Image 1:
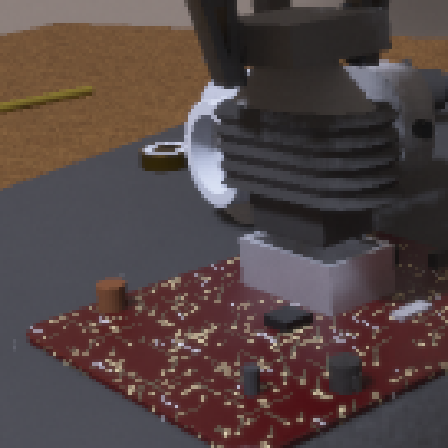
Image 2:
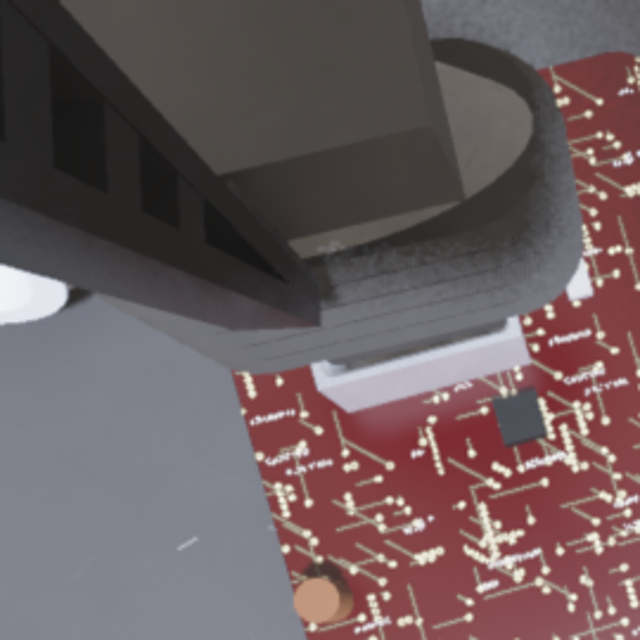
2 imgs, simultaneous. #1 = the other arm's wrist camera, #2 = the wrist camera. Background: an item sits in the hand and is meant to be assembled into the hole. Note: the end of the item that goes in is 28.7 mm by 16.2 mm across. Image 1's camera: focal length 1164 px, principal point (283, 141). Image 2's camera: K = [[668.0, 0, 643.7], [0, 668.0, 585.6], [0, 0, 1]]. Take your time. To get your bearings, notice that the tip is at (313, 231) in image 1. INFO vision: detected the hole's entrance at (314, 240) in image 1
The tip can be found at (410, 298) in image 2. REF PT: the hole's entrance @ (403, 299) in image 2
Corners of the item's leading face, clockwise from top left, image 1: (255, 230), (303, 215), (372, 232), (323, 248)
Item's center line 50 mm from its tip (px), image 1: (293, 31)
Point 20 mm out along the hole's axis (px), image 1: (310, 164)
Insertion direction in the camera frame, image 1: [0.06, 0.97, 0.24]
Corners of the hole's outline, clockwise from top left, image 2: (298, 272), (477, 226), (506, 326), (327, 374)
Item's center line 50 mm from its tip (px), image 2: (195, 34)
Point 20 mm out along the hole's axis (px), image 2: (356, 230)
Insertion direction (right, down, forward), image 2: [-0.05, 0.03, 1.00]
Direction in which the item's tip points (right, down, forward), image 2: [0.01, 0.01, 1.00]
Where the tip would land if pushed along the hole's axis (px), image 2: (417, 308)
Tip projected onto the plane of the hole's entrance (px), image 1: (313, 244)
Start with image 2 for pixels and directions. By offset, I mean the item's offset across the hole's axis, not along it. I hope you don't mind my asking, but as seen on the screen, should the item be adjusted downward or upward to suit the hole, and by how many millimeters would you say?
Upward, 1 mm
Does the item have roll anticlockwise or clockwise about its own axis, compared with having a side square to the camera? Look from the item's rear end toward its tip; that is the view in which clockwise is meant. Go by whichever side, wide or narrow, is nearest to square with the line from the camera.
Clockwise
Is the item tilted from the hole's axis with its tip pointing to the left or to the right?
Right
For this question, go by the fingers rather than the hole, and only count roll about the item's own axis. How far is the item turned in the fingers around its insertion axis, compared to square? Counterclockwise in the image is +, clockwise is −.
9°
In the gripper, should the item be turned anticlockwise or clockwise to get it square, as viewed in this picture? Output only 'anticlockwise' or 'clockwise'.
clockwise
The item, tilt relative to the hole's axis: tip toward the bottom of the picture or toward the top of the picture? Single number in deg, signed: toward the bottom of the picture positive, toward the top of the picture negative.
-1
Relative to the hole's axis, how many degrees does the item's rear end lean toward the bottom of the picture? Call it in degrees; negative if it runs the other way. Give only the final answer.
+1
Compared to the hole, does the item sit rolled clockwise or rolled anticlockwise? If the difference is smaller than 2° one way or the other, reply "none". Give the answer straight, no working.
Clockwise
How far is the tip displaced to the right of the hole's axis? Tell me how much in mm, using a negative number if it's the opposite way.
+2
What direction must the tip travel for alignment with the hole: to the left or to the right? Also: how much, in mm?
Left, 2 mm
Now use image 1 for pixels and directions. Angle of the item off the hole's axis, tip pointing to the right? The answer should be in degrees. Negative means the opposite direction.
+2
